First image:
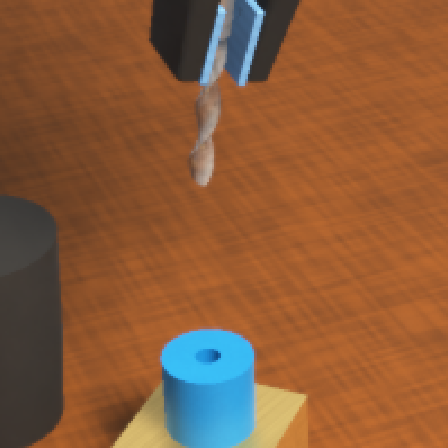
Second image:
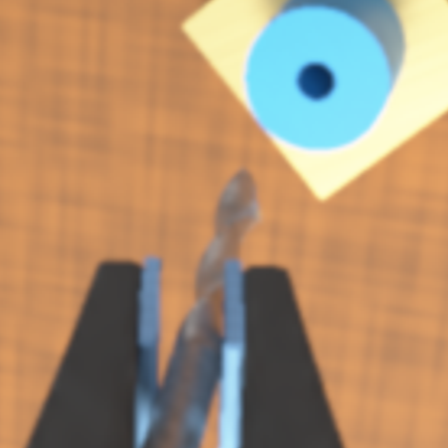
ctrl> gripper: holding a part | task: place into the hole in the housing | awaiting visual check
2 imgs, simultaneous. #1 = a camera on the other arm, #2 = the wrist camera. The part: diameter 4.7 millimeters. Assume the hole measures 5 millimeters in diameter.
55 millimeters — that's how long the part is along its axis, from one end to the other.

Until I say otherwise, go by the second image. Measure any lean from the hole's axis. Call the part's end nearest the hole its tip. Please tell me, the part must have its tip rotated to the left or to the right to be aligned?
To the right.
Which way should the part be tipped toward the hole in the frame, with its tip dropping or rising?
dropping
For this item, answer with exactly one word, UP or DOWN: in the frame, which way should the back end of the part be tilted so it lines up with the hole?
UP
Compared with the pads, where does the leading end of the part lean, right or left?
right
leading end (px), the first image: [199, 178]
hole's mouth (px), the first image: [207, 356]
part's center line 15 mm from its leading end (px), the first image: [207, 109]
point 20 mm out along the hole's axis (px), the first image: [203, 269]
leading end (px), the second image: [246, 188]
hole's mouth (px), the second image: [315, 81]
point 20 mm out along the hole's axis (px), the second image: [283, 130]
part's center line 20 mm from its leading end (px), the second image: [214, 297]
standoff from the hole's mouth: 39.4 mm
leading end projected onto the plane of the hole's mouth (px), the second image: [315, 81]
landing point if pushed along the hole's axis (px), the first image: [207, 356]
